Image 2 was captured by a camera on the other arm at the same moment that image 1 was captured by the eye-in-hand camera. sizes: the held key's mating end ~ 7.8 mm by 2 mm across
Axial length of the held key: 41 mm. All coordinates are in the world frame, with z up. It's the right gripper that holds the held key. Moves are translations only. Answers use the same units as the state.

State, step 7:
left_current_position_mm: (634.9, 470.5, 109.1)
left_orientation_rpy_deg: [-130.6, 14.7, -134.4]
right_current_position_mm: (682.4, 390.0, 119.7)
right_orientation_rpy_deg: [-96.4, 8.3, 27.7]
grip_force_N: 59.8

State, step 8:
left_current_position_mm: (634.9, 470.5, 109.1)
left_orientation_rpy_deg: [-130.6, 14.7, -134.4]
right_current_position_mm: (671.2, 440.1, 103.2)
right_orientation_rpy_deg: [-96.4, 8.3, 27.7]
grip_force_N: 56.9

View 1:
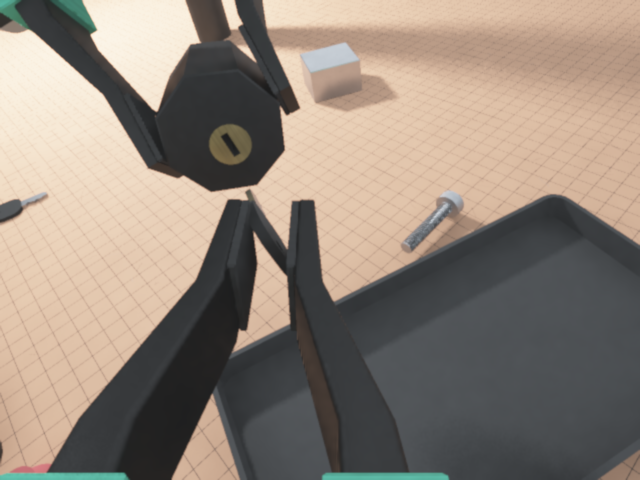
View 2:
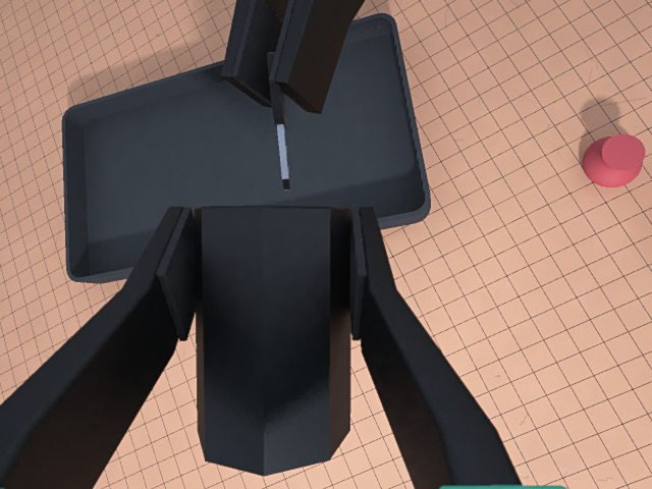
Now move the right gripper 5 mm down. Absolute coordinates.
(671.2, 440.1, 98.2)
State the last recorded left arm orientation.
[-130.6, 14.7, -134.4]
